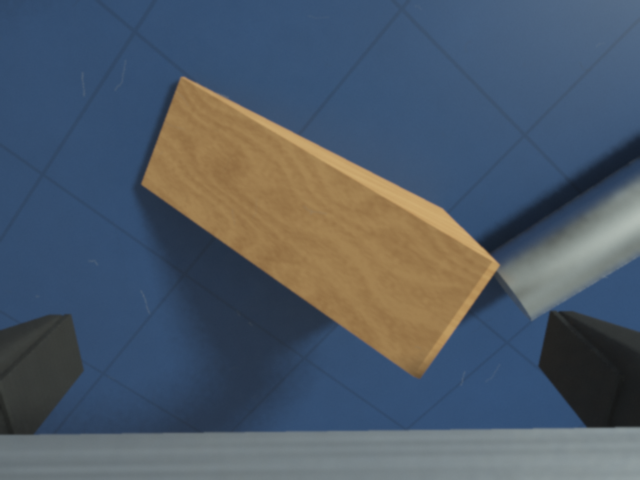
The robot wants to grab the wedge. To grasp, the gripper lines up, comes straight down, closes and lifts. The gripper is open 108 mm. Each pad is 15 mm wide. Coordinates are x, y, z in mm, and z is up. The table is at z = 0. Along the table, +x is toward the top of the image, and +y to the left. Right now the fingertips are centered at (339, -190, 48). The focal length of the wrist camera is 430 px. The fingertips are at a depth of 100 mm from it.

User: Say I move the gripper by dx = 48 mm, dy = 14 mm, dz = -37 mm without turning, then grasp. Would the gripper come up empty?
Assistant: Yes

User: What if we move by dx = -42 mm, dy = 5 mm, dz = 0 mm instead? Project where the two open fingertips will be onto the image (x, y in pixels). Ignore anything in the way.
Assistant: (91, 478) and (498, 473)

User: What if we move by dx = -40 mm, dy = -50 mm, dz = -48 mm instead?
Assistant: (303, 359) and (592, 356)
